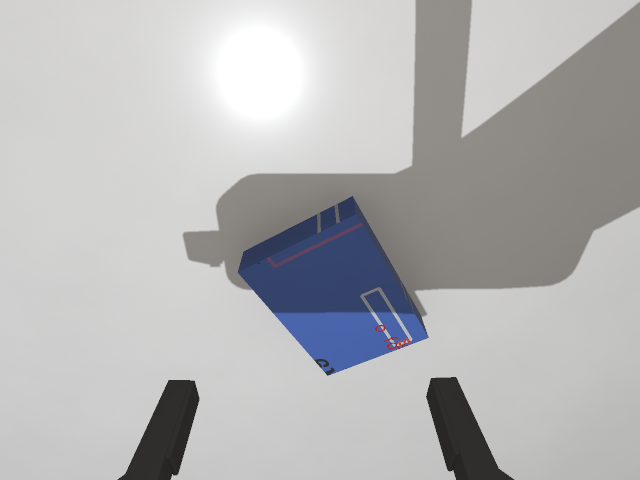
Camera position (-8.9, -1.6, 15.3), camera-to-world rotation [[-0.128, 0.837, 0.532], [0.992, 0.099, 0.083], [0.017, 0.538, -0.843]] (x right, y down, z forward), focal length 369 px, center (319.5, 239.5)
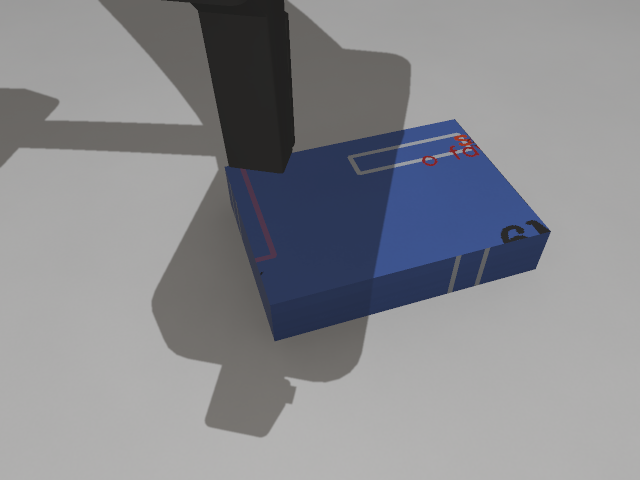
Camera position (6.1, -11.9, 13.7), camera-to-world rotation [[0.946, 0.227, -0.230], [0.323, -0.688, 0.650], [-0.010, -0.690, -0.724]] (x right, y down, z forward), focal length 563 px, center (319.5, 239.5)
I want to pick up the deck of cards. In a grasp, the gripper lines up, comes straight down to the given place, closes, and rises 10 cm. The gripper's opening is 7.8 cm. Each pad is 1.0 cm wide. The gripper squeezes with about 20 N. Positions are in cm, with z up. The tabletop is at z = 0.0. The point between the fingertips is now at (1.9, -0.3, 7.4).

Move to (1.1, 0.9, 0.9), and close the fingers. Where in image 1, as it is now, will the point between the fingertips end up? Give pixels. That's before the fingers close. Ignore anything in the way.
(339, 259)

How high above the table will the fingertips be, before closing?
0.9 cm

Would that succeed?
No
